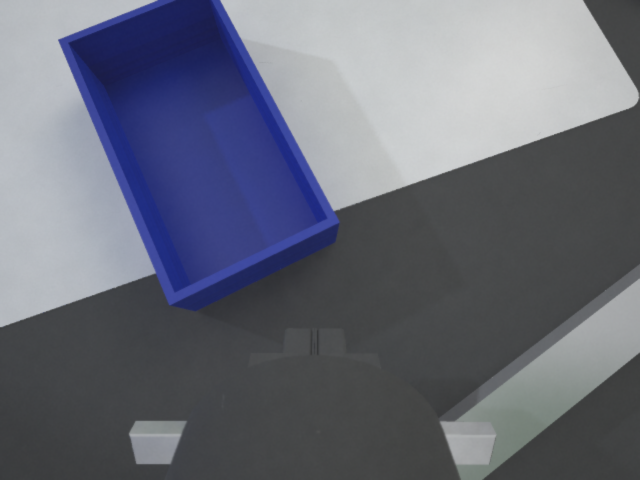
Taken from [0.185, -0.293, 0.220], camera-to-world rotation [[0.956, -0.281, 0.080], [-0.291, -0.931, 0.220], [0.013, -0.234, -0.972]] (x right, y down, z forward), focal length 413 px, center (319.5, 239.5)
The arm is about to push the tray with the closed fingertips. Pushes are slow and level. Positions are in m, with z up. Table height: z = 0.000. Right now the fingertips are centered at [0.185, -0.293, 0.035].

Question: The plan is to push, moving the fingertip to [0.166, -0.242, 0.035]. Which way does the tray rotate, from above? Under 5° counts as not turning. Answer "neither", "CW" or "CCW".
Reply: neither

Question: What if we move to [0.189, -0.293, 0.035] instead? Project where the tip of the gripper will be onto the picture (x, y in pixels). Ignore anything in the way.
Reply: [323, 336]

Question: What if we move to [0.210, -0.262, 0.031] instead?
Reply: [348, 256]

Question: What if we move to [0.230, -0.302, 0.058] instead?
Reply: [434, 326]

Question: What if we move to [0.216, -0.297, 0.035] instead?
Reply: [384, 326]

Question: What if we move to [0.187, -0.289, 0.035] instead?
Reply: [317, 327]

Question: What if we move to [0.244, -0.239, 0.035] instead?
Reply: [400, 188]

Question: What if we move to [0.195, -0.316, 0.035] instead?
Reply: [352, 384]

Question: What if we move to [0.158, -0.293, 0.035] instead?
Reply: [256, 357]
